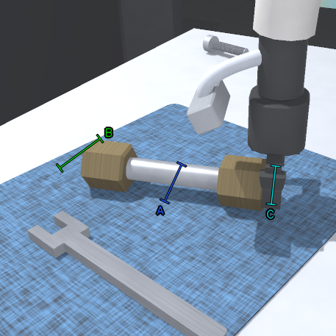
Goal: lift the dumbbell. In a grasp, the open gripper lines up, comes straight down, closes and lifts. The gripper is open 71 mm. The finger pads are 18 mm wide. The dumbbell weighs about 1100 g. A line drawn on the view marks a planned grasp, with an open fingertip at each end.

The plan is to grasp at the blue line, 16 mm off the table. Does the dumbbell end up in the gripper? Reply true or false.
true
